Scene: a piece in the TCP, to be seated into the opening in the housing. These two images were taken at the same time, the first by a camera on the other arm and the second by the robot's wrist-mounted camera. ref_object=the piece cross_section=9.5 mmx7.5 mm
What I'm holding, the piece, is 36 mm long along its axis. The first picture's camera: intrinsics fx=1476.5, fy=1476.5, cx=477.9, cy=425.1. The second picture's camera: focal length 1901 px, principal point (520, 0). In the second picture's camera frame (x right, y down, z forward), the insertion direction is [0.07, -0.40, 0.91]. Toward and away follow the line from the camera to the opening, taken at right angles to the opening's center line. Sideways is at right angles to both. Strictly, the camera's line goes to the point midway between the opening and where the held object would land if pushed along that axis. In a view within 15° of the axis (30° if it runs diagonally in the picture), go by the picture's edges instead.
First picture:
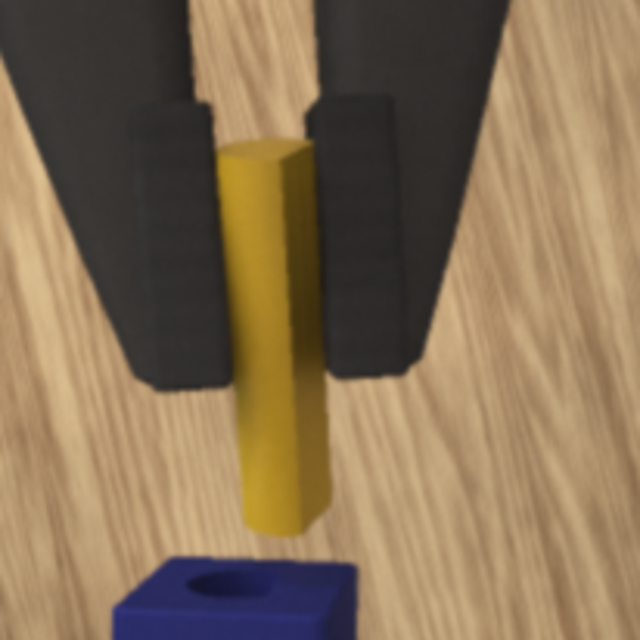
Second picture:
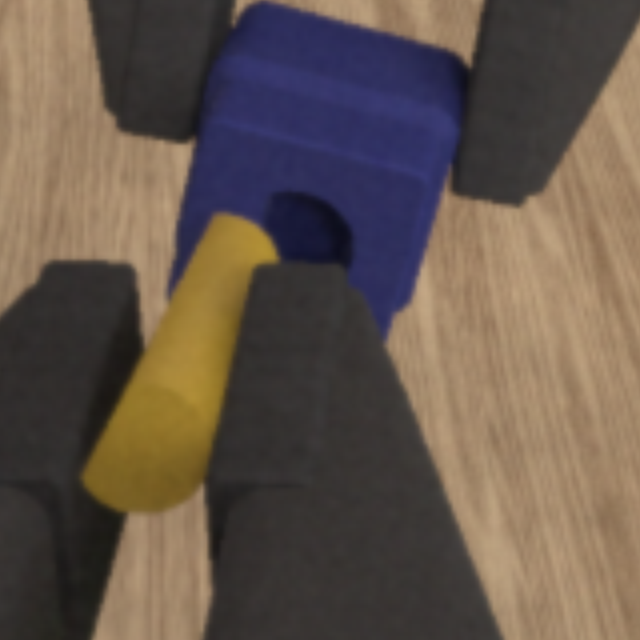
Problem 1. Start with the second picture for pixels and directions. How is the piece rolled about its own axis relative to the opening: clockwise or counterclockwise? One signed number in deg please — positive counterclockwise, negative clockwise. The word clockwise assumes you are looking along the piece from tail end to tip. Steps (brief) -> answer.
Across its tip, its midline runs from (183, 247) to (261, 286)
Matched to the opening, that would run from (180, 256) to (265, 278)
So it's rolled about 13° clockwise
Answer: -13

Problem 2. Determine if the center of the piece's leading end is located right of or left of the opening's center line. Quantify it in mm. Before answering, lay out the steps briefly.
Tip at (222, 267), opening at (294, 243)
Gap along the axis ≈ 7.2 mm
Pushed straight in, it lands at (239, 224)
Its miss has a component of 58.3 px left
Scale that way ≈ 11.21 px/mm
Offset = 58.3 / 11.21 = 5.2 mm
Answer: 5.2 mm left

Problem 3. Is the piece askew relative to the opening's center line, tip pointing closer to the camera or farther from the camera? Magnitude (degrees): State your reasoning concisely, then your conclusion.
If it were straight, the piece would be seen about 34° from end-on
It's seen about 21° from end-on
Its tail end leans 34 - 21 = 13° closer to the camera, so its tip points farther from the camera
Answer: 13° farther
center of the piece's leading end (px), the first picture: (292, 515)
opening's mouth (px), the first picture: (241, 583)
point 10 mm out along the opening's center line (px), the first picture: (241, 485)
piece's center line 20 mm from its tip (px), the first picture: (280, 322)
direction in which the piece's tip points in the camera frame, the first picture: [0.01, 0.93, 0.37]
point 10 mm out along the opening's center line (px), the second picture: (274, 305)
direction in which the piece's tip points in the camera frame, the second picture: [0.00, -0.20, 0.98]
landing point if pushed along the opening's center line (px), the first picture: (292, 586)

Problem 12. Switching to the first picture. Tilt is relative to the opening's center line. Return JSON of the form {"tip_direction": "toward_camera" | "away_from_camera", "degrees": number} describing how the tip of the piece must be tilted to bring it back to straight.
{"tip_direction": "toward_camera", "degrees": 12}

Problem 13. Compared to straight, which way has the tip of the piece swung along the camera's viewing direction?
Away from the camera
